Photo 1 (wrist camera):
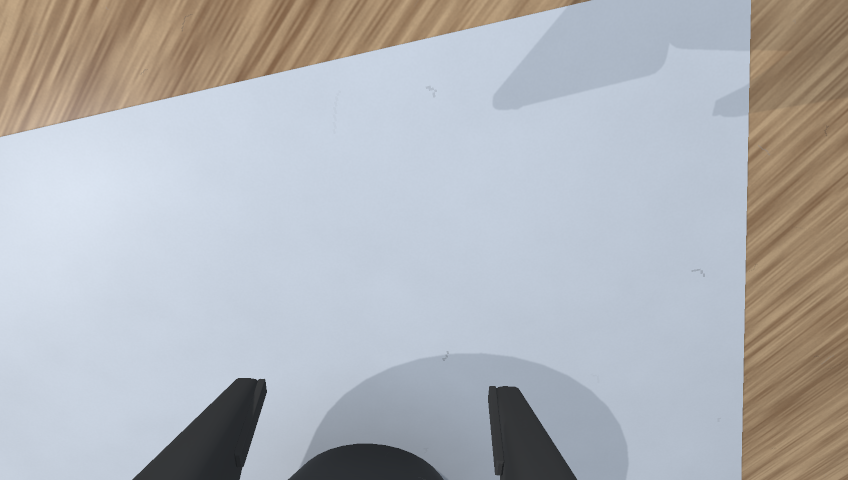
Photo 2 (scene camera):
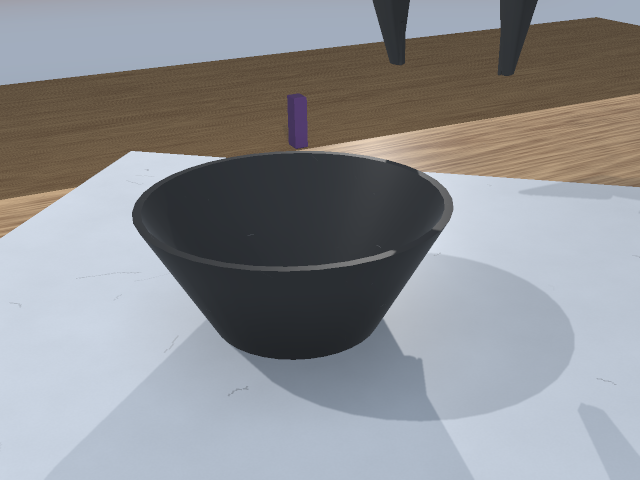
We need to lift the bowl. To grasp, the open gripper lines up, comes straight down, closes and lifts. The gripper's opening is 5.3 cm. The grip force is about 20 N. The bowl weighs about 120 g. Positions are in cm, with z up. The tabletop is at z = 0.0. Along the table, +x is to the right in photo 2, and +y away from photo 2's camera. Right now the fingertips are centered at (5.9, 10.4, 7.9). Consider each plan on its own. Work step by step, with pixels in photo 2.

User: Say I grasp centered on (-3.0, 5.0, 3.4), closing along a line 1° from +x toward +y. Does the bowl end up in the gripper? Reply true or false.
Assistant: Open fingertips: (223, 189) and (332, 187)
Their height above the table: 3.4 cm
Way in: a finger hits the bowl at (334, 152).
Answer: false

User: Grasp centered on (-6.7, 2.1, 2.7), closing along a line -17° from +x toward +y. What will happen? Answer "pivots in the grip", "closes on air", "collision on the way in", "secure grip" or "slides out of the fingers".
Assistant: Open fingertips: (142, 221) and (248, 233)
Their height above the table: 2.7 cm
Way in: clear.
The fingers overlap it by 2.6 cm from their tips.
Width at the pads: 2.1 cm
Once gripped, the pads press on it about 20° from head-on.
Weight: about 120 g
Center of mass: (295, 265), 5.5 cm horizontally from the middle of where it's gripped
That's more twist than the pads can resist.
Answer: pivots in the grip

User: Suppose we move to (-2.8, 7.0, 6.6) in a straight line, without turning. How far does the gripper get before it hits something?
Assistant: Path of the gripper's tip: (449, 69) to (280, 113)
Height above the table: 7.9 cm to 6.6 cm
Nothing is in the way.
Answer: All the way
